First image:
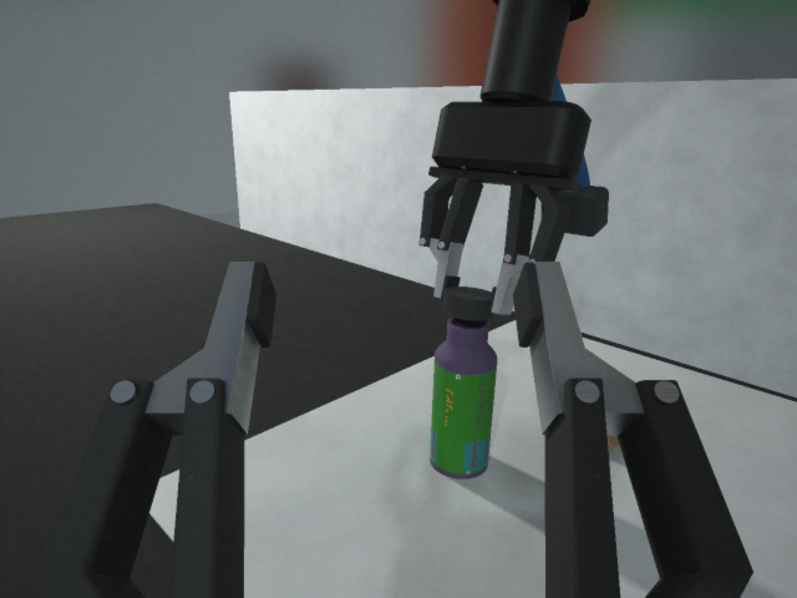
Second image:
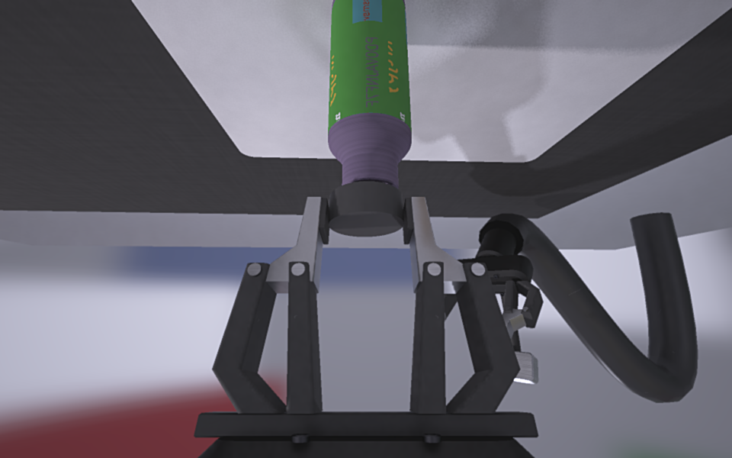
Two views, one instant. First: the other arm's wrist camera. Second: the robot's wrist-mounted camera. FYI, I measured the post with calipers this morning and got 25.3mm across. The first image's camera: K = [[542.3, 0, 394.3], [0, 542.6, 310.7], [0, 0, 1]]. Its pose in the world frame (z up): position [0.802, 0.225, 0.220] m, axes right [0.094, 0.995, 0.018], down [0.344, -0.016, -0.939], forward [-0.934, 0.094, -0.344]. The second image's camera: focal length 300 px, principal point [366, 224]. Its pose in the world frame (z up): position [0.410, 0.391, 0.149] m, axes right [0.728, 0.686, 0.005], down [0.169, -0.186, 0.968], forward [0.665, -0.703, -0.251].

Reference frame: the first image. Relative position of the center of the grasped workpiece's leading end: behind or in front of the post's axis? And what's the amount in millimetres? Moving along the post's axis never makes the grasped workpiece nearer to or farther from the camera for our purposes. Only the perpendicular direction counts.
behind, 3.2 mm
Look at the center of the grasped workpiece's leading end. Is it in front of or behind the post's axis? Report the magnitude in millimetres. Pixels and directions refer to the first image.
behind, 3.2 mm
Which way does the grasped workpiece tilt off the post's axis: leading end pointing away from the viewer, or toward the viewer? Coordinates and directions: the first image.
toward
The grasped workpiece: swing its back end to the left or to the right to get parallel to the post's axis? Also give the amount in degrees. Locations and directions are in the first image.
left, 3°
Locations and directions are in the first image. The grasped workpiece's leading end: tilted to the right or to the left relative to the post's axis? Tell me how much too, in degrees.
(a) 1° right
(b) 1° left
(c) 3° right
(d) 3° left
d
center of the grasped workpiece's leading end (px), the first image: [468, 313]
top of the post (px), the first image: [468, 322]
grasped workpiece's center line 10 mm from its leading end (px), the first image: [470, 297]
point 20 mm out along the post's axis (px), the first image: [470, 291]
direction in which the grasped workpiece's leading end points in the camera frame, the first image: [-0.09, 0.96, 0.28]
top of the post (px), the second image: [370, 189]
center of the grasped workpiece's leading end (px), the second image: [365, 198]
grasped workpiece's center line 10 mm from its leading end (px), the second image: [366, 219]
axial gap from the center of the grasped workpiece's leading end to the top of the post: 4.8 mm
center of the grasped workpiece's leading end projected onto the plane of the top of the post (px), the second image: [365, 187]
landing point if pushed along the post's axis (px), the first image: [467, 320]
